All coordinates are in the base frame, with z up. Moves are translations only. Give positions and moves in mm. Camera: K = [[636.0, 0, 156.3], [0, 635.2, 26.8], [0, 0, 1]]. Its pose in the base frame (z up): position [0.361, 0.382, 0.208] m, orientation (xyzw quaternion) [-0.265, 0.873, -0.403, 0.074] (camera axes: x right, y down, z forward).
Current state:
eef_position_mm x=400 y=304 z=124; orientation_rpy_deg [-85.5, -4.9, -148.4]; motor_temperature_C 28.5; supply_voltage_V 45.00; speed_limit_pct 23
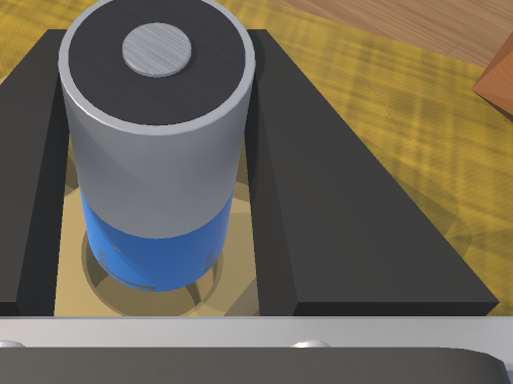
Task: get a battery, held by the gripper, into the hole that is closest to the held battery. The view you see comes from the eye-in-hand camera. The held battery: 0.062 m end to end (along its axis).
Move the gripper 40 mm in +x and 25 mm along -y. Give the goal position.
x=440 y=279 z=124

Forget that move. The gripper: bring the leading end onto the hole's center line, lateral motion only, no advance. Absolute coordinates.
x=402 y=300 z=124
